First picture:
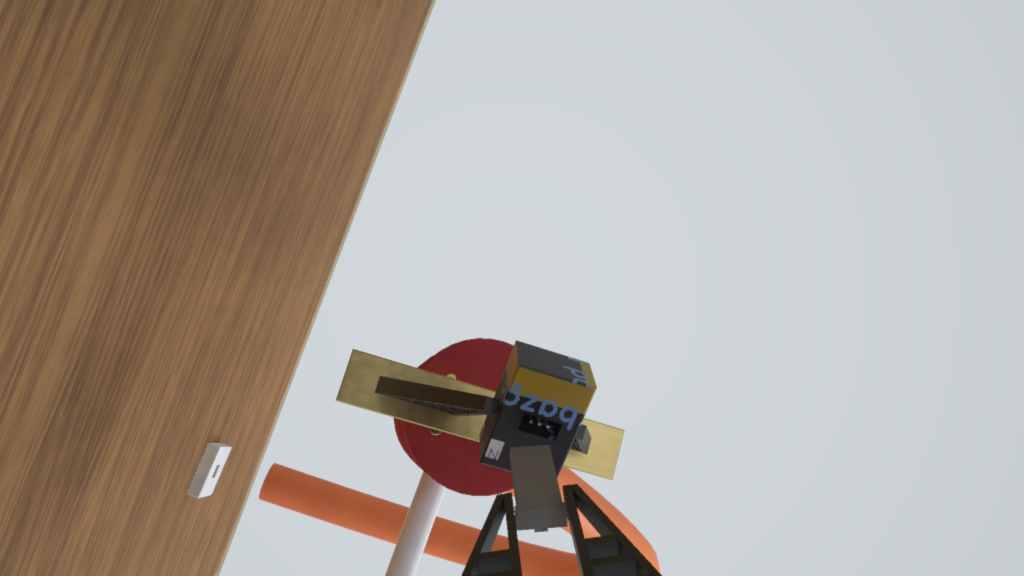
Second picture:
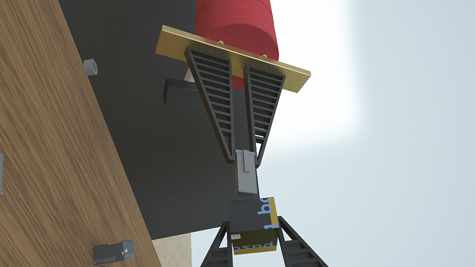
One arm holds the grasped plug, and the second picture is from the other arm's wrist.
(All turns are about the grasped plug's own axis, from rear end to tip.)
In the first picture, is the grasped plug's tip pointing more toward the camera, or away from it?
Away
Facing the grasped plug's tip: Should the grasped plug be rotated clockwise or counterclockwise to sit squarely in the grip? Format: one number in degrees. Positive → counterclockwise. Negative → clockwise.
-4
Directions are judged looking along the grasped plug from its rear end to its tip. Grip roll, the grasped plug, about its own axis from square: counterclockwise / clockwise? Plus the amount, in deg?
Clockwise, 4°
